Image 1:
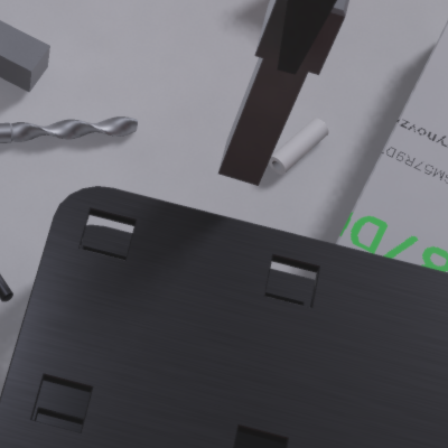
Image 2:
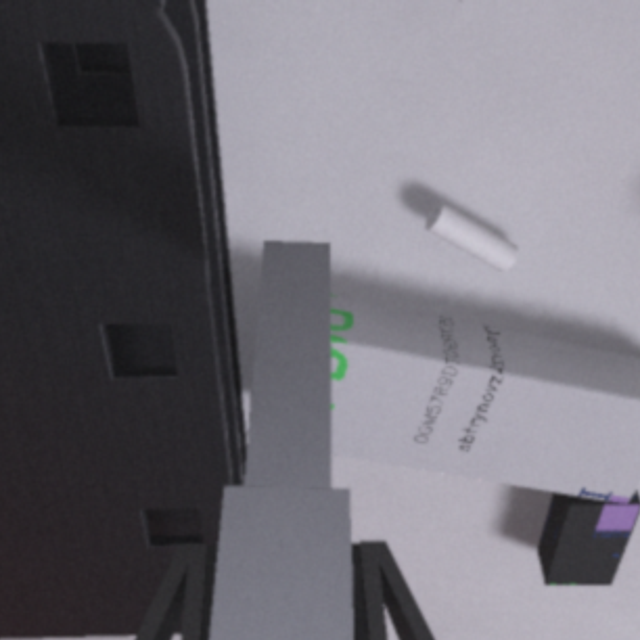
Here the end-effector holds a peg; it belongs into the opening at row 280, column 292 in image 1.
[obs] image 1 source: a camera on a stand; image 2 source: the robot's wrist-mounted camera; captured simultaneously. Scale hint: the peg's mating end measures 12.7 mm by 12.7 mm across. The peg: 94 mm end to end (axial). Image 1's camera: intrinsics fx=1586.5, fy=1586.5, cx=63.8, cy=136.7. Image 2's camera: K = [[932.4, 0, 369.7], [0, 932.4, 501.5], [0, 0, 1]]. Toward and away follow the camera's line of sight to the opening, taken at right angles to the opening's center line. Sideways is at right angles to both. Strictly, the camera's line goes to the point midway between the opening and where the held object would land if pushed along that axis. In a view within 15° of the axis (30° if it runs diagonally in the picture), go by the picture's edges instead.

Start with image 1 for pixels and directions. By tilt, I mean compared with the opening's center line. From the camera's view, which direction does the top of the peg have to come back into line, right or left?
Left

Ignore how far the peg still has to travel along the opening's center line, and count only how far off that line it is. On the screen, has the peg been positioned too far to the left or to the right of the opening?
It has been positioned too far to the left.

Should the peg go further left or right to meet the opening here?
right

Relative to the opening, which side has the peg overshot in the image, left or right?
Left

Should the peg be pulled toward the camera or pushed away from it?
pulled
